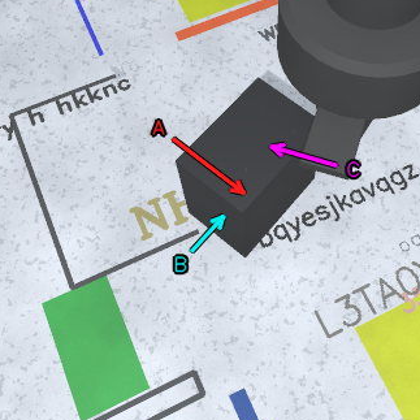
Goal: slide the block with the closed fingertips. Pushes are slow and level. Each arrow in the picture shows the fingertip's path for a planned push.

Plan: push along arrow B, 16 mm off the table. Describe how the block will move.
It slides along with almost no turn.
